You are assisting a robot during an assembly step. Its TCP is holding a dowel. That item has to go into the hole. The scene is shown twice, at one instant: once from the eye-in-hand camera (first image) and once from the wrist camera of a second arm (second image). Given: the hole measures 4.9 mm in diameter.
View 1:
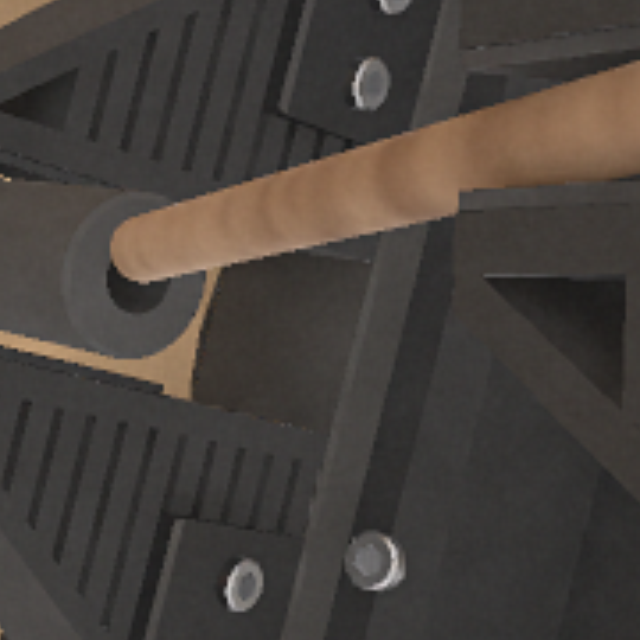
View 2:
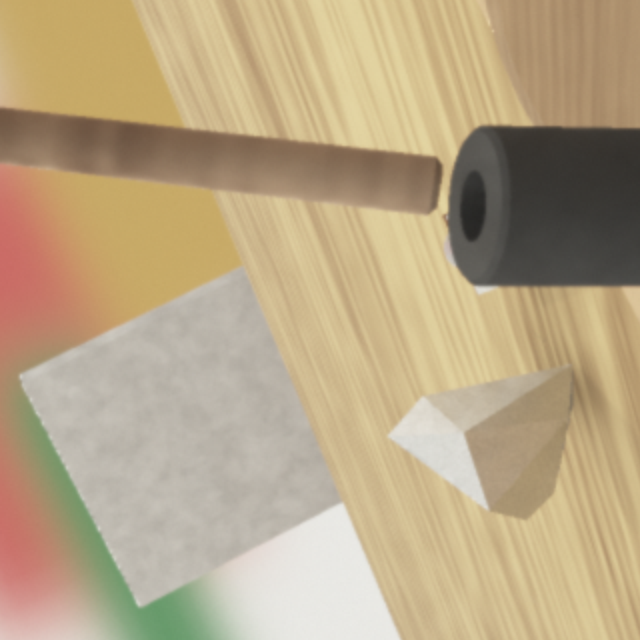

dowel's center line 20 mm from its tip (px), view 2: [160, 154]
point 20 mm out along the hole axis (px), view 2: [180, 202]
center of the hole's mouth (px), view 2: [472, 206]
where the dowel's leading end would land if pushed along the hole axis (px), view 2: [463, 187]
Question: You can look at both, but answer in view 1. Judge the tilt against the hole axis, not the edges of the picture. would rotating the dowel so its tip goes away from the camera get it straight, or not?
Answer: no
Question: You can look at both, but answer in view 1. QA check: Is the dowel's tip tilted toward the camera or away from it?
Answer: The tip is tilted 14° away from the camera.
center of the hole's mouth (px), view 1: [138, 276]
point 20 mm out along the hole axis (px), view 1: [363, 313]
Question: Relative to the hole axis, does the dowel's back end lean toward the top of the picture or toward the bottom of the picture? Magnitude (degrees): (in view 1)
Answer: 9° up
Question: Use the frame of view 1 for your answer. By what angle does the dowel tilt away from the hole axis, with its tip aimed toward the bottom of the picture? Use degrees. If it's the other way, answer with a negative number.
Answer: 9
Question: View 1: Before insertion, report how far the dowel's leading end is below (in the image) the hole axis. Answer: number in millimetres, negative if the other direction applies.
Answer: -1.7
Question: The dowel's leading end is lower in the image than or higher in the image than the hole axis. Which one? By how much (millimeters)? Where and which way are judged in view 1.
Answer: 1.7 mm higher
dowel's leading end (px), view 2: [439, 187]
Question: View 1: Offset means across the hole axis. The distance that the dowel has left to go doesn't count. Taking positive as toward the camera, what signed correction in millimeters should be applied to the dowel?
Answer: -1.6 mm
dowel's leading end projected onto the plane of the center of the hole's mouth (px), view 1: [122, 247]
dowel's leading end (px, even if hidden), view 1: [138, 250]
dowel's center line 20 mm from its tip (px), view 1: [293, 209]
